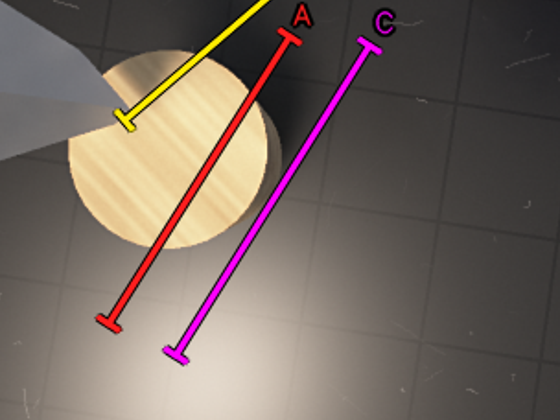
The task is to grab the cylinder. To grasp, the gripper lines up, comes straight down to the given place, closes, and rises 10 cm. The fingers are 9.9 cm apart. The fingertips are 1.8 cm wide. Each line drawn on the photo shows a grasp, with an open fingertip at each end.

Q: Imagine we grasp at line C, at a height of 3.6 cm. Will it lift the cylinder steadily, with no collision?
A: No
